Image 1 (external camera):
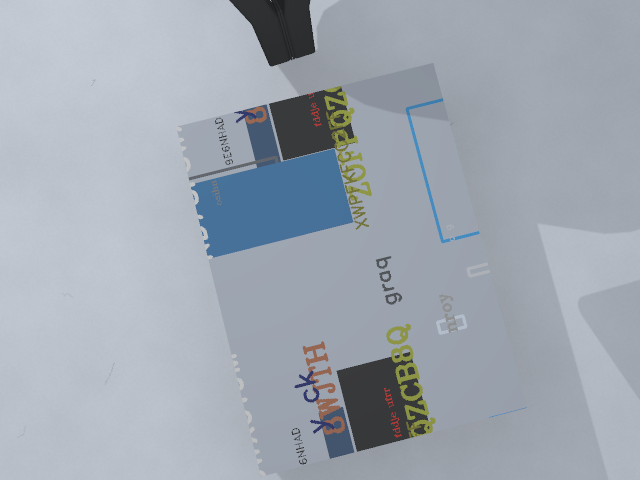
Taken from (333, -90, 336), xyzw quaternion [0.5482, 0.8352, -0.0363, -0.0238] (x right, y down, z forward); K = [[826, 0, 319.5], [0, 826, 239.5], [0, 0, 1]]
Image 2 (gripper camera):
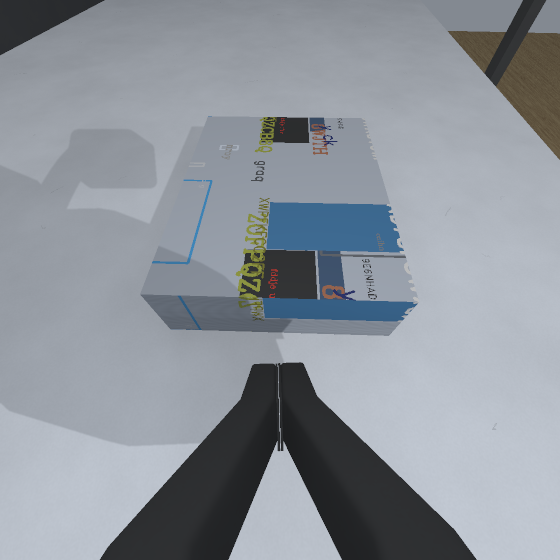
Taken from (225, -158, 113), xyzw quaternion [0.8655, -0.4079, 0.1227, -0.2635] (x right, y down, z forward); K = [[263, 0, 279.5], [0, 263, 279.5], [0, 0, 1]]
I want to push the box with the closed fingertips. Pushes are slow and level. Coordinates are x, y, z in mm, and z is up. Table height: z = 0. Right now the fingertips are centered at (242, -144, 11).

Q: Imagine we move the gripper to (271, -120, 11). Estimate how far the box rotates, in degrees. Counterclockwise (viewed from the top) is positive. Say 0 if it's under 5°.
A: 0
